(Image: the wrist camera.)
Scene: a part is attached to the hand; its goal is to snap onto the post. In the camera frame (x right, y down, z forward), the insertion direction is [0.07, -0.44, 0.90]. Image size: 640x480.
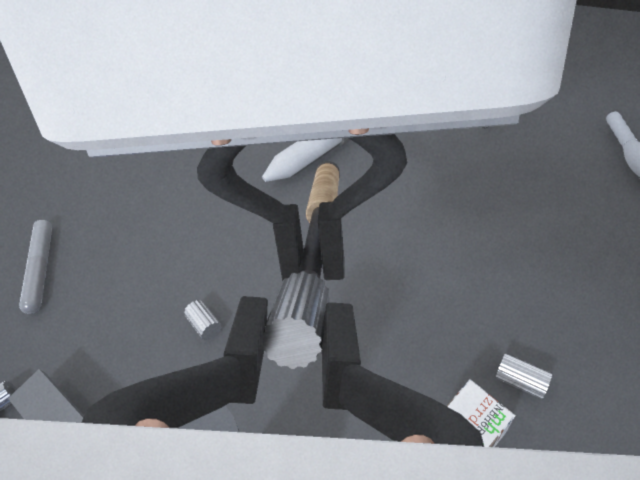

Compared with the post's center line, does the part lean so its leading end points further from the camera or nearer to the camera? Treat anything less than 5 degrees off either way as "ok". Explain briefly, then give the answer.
If it were straight, the part would be seen about 34° from end-on
It's seen about 31° from end-on
Its back end leans 34 - 31 = 3° nearer to the camera, so its leading end points further from the camera
Answer: ok

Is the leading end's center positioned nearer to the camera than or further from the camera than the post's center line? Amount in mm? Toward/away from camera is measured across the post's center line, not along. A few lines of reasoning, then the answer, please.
Leading end at (304, 294), post at (308, 279)
Gap along the axis ≈ 11.1 mm
Pushed straight on, it lands at (308, 274)
Its miss has a component of 5.3 px nearer to the camera
Scale that way ≈ 2.82 px/mm
Offset = 5.3 / 2.82 = 1.9 mm
Answer: 1.9 mm nearer

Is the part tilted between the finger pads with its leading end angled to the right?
yes

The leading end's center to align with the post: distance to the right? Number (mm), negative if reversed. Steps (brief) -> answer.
Leading end at (304, 294), post at (308, 279)
Gap along the axis ≈ 11.1 mm
Pushed straight on, it lands at (308, 274)
Its miss has a component of 1.3 px to the left
Scale that way ≈ 3.28 px/mm
Offset = 1.3 / 3.28 = 0.4 mm
Answer: 0.4
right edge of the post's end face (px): (319, 281)
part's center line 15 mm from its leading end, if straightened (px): (298, 327)
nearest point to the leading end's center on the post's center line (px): (304, 300)
